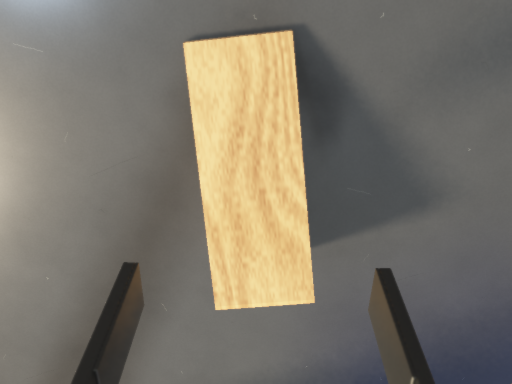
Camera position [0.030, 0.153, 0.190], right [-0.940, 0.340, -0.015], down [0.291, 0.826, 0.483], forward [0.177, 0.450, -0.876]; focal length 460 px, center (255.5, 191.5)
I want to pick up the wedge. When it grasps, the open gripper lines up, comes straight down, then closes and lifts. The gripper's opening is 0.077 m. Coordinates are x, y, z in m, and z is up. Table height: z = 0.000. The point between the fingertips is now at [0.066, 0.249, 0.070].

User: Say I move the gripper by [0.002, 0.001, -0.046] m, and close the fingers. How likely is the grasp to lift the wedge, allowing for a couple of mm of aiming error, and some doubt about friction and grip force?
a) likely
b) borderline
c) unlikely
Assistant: b

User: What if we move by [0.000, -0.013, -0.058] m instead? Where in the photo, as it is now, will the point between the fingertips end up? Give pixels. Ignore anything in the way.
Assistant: [248, 175]
